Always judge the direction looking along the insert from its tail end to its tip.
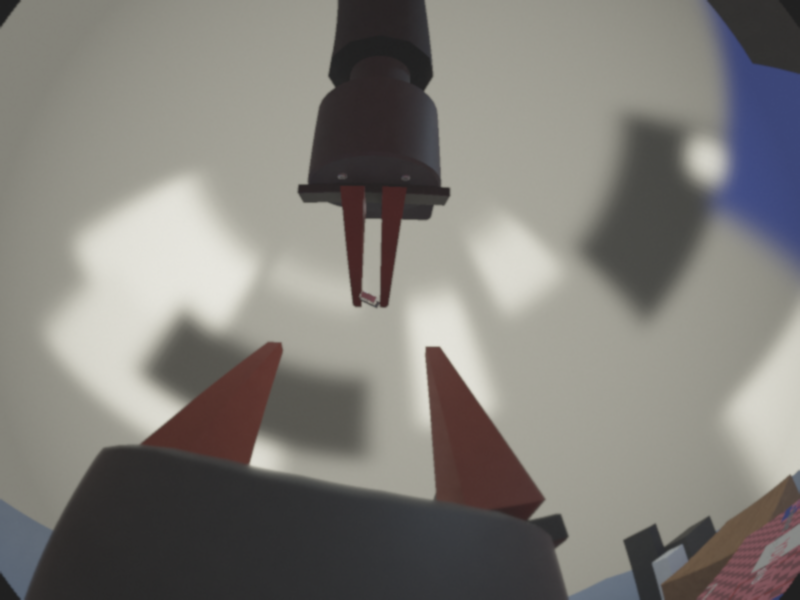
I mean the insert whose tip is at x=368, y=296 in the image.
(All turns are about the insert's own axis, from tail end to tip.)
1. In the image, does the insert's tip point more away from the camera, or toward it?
Toward
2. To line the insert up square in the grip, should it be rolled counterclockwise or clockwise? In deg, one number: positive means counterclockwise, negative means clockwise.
-24
